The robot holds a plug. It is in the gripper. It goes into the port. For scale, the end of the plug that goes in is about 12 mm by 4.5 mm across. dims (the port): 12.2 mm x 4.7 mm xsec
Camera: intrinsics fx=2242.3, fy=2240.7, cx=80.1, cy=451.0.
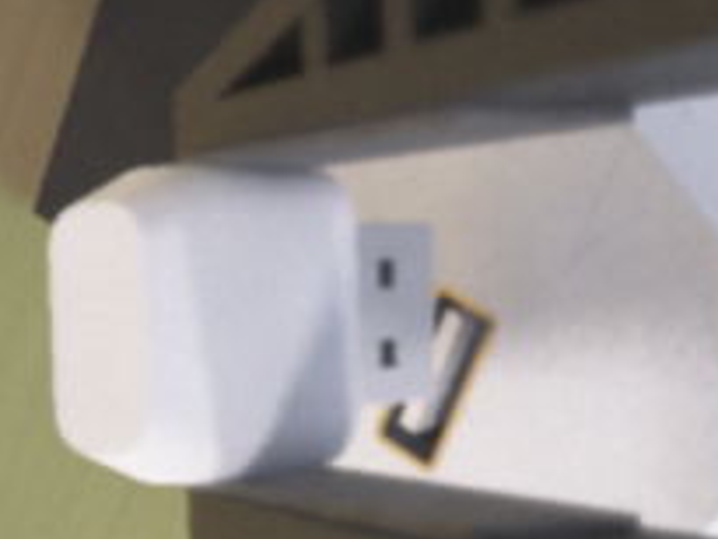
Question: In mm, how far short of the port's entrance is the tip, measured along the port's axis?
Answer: 6.7 mm

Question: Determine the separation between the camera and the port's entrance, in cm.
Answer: 16.3 cm

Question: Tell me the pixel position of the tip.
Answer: [408, 311]

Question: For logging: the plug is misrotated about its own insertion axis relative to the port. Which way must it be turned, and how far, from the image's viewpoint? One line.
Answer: clockwise 31 degrees

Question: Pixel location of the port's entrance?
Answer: [434, 379]

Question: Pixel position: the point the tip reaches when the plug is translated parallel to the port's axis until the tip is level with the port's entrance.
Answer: [459, 297]

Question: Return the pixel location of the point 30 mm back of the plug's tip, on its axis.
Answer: [116, 328]

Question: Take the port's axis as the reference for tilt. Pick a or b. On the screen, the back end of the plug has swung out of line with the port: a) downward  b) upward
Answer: b

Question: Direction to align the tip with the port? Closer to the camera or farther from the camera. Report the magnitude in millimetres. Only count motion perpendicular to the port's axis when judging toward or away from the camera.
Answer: farther, 3.9 mm
